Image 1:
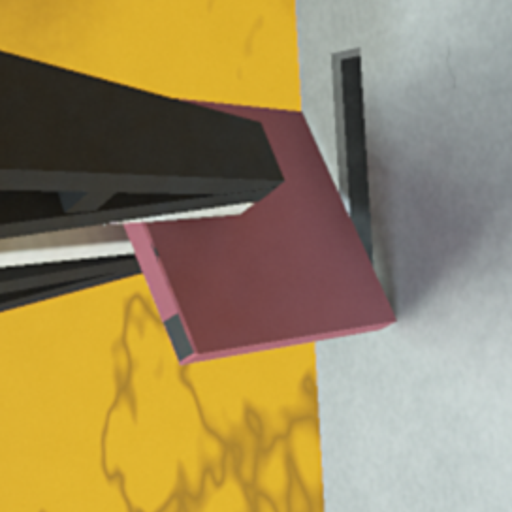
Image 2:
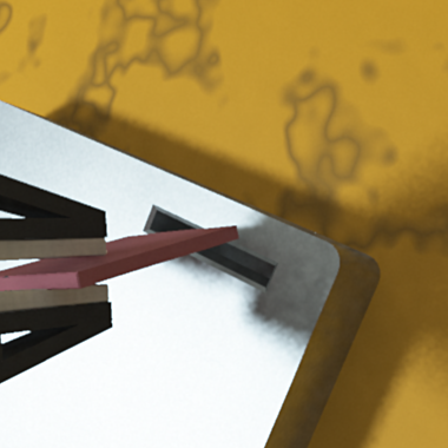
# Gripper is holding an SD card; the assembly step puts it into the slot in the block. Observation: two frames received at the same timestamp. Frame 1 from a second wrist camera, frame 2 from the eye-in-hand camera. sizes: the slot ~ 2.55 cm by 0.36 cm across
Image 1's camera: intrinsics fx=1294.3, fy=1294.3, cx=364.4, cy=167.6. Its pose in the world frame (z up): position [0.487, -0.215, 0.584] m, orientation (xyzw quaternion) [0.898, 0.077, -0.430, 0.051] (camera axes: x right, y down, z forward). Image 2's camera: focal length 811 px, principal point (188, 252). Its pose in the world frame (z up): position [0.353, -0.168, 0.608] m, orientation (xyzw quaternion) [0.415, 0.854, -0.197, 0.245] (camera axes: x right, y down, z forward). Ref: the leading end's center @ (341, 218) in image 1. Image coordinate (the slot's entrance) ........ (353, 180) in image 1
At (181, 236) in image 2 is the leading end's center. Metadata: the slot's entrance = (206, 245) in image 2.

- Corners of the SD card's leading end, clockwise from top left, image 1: (288, 121), (303, 111), (398, 321), (381, 330)
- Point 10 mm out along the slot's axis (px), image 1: (273, 183)
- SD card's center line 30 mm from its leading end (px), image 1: (149, 223)
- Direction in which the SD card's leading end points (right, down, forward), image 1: [0.51, 0.02, 0.86]
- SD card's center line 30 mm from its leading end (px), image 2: (32, 279)
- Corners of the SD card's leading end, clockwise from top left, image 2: (129, 235), (237, 224), (239, 238), (131, 247)
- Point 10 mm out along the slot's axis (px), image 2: (168, 236)
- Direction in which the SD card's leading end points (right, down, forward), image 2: [0.66, -0.21, 0.72]
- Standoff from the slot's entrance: 1.9 mm
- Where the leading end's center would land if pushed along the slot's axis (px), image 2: (188, 238)
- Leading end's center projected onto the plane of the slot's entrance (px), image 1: (356, 217)

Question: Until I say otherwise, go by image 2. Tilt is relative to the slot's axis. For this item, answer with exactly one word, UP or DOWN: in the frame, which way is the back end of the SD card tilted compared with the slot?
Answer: DOWN

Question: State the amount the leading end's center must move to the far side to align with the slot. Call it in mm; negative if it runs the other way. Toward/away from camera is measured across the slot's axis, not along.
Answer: -3.8

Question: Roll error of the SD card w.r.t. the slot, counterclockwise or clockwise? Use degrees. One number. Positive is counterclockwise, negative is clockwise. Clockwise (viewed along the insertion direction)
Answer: 24.9

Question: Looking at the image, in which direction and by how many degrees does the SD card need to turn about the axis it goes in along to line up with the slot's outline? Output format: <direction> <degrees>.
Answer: clockwise 24.9

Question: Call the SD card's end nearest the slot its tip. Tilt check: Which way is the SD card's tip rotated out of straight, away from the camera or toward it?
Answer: The tip is rotated 2.4° toward the camera.

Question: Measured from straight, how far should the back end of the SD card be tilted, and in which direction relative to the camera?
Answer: 2.4°, toward the camera

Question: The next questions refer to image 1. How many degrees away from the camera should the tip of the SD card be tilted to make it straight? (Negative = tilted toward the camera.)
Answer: -20.6°
